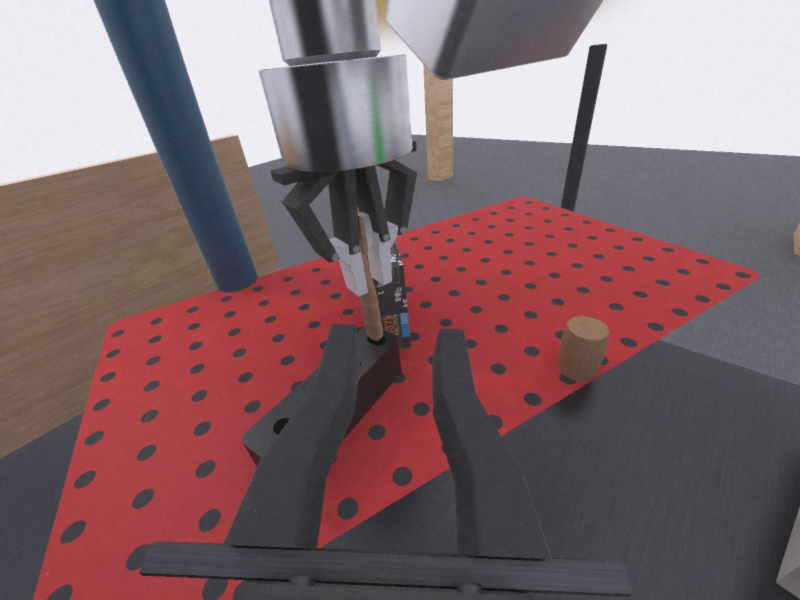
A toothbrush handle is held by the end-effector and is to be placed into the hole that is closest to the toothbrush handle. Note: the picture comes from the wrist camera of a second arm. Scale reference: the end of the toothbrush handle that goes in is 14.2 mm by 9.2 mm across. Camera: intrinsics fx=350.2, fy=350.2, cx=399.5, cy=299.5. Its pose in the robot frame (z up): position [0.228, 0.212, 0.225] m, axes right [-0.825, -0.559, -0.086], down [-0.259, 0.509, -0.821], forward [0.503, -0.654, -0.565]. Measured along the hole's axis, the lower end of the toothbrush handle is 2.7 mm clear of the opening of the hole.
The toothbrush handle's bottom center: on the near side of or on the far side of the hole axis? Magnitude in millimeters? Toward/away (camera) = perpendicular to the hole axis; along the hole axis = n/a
Near side, 1.4 mm
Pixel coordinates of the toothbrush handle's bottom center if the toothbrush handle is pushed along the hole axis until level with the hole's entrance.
[376, 340]
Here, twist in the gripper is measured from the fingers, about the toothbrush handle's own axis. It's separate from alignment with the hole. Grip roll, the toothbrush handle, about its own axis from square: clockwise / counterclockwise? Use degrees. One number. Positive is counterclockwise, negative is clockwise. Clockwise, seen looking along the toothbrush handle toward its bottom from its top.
19
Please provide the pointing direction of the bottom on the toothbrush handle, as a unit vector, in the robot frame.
[0.00, -0.01, -1.00]
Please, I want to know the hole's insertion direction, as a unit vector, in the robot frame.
[0.00, 0.00, -1.00]
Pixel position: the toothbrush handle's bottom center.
[375, 337]
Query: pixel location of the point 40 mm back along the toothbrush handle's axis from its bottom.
[368, 297]
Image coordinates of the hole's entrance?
[376, 339]
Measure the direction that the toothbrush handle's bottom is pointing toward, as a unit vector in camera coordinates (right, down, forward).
[0.09, 0.82, 0.57]
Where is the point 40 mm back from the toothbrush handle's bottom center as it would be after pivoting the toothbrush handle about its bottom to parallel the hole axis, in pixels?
[369, 297]
